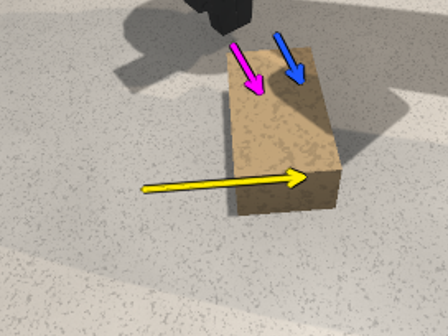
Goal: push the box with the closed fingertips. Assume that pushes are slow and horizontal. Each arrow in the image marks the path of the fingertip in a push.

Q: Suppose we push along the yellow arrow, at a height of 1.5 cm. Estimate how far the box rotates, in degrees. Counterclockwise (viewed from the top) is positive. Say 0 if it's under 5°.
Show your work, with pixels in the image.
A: The push goes from (144, 189) to (302, 177).
In the image, it goes mostly right.
The center of mass is at (277, 124).
The push's line passes below the center of mass.
Pushing right, below the center of mass, turns it counterclockwise.
Answer: 43
